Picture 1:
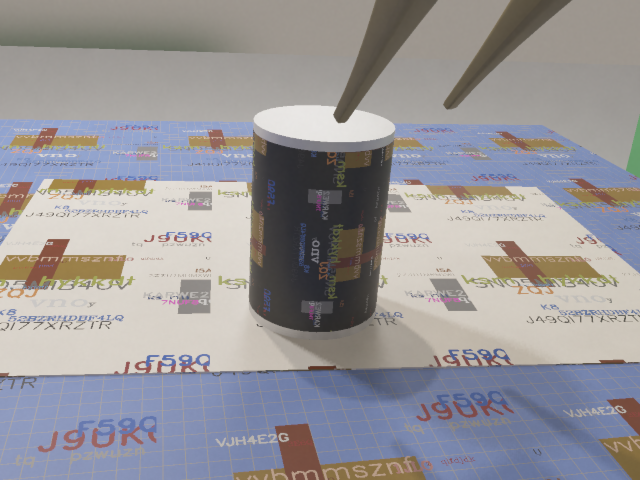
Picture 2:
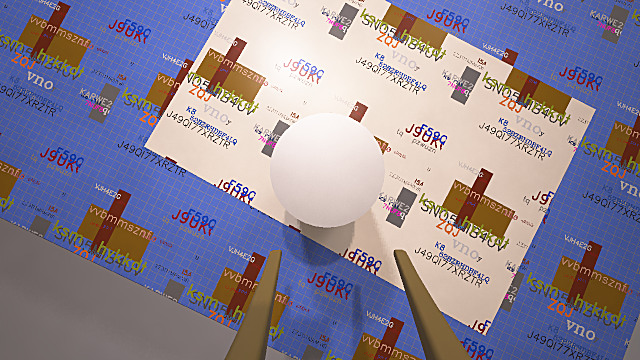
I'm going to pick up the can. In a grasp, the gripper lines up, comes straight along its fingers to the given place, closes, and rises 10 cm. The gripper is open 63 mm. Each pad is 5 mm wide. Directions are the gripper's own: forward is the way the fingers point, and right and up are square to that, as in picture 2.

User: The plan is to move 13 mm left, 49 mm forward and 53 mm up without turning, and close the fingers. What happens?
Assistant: The fingers miss it, and close on air.

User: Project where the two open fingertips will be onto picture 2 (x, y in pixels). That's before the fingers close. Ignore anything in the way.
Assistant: (264, 132) and (366, 131)
